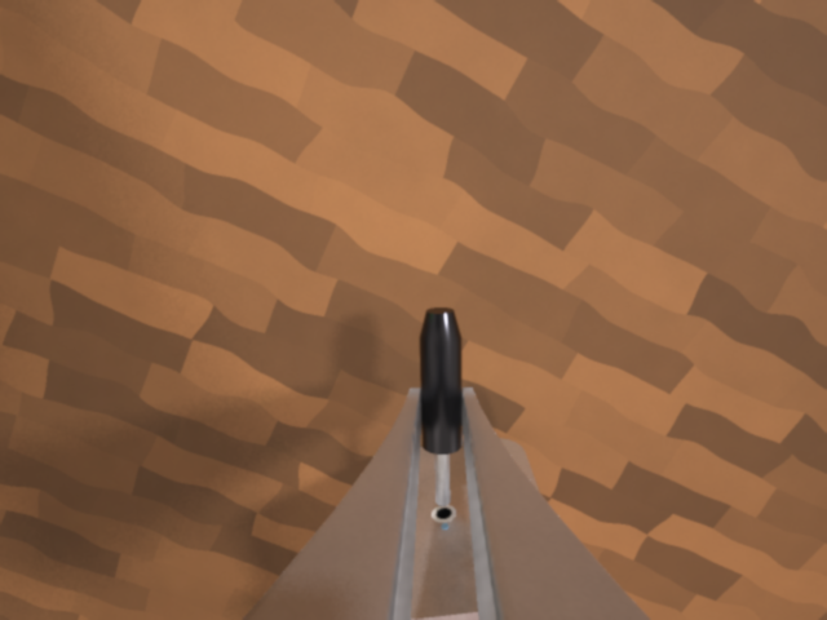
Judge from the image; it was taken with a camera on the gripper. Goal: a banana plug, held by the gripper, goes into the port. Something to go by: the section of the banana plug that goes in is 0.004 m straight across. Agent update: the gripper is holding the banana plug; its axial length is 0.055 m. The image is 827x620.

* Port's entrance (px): (443, 513)
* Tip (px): (442, 503)
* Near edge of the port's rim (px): (444, 519)
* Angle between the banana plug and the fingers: 90°
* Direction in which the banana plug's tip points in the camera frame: [0.02, 0.97, 0.23]
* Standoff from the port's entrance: 2.6 mm
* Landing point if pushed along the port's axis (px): (444, 510)
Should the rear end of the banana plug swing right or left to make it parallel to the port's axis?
Left
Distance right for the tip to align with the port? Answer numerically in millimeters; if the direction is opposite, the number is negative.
-0.1
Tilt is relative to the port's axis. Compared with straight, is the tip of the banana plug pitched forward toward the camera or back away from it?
The tip is pitched forward toward the camera.
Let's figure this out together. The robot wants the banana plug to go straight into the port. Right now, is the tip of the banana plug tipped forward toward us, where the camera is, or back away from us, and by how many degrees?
Forward toward us, 6 degrees.
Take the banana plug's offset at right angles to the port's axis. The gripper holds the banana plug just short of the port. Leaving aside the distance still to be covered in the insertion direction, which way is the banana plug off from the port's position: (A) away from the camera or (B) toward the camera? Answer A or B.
A
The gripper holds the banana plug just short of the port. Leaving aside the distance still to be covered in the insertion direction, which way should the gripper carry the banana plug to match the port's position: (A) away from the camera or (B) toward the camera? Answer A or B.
B
